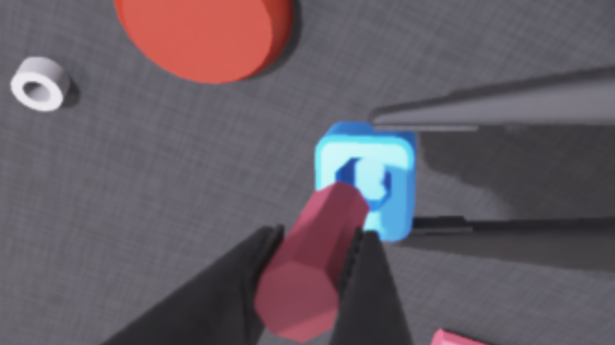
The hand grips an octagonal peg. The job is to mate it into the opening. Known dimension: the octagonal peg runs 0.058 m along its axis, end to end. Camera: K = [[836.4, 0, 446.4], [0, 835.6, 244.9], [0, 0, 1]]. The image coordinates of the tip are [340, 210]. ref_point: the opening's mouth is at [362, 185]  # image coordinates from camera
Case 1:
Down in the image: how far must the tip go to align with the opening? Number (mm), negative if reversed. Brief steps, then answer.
Tip at [340, 210], opening at [362, 185]
Gap along the axis ≈ 29.8 mm
Pushed straight in, it lands at [353, 181]
Its miss has a component of 3.5 px up in the image
Scale that way ≈ 3.71 px/mm
Offset = 3.5 / 3.71 = 0.9 mm
=> +0.9
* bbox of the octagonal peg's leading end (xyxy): [310, 181, 369, 239]
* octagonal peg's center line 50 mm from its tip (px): [305, 285]
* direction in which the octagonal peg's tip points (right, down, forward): [0.00, -0.30, 0.96]
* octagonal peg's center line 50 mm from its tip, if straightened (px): [305, 285]
